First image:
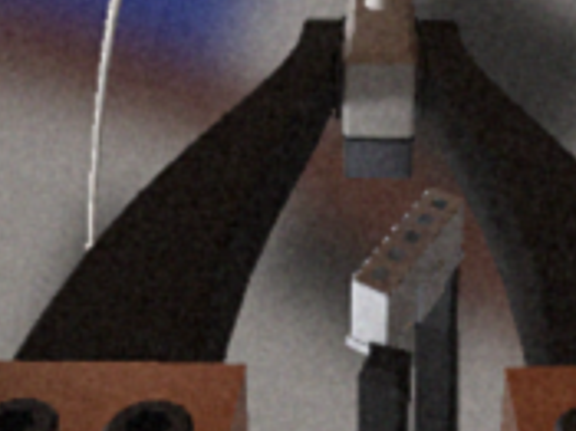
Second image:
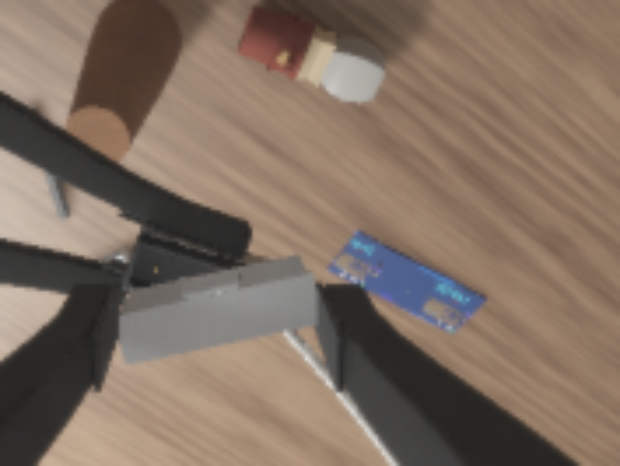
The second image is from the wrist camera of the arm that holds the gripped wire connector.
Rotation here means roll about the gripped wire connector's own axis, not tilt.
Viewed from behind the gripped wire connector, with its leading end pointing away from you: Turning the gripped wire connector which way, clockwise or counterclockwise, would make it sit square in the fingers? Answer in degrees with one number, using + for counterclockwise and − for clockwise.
-13

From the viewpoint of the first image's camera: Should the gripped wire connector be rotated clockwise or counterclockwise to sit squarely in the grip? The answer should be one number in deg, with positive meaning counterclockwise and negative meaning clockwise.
13

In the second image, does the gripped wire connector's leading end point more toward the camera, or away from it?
away
